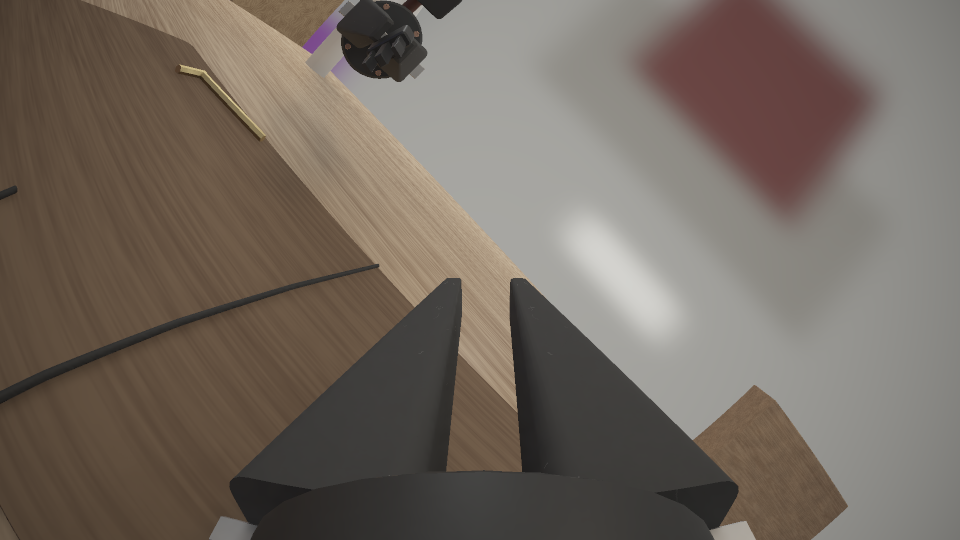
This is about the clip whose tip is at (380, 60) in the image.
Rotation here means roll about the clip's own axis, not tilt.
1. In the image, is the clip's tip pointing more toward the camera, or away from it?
toward

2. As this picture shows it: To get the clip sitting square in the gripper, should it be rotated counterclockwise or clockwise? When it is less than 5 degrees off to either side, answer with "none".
counterclockwise
